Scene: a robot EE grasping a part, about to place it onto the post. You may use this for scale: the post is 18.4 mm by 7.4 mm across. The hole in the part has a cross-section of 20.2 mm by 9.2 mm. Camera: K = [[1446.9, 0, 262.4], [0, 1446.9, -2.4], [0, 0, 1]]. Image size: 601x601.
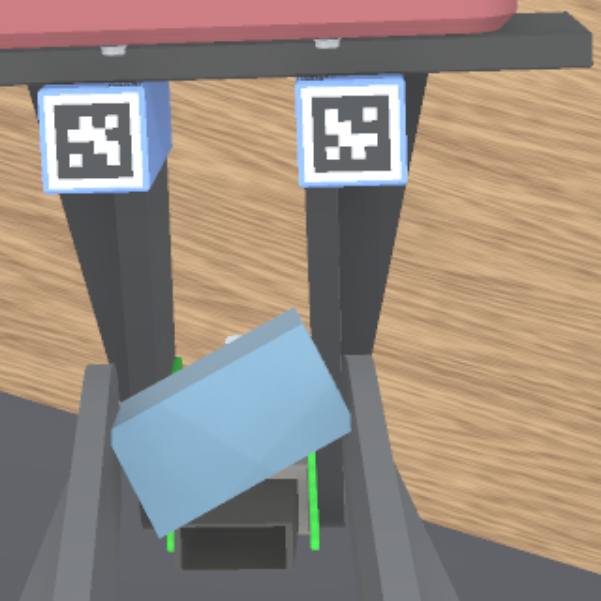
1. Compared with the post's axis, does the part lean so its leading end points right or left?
Left
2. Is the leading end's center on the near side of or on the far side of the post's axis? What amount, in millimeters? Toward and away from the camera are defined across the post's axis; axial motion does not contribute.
38 mm to the near side
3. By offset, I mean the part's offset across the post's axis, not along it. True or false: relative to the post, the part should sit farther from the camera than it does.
True
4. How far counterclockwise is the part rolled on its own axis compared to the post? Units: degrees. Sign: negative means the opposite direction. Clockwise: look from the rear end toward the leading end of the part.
26.5
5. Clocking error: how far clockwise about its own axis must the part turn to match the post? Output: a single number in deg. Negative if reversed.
26.5
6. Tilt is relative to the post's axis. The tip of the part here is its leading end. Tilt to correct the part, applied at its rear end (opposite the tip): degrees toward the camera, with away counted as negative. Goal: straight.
-5.8°
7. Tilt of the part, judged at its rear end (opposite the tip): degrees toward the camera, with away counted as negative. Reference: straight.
5.8°
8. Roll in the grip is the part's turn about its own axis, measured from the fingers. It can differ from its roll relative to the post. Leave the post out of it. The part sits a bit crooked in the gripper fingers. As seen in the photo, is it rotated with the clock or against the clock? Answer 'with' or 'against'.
against
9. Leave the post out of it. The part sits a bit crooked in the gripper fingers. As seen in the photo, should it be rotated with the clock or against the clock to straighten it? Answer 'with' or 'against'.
with
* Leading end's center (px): (230, 402)
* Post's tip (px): (233, 548)
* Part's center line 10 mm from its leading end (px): (231, 419)
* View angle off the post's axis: 20.3°
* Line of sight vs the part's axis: 9.8°
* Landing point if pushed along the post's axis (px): (263, 301)
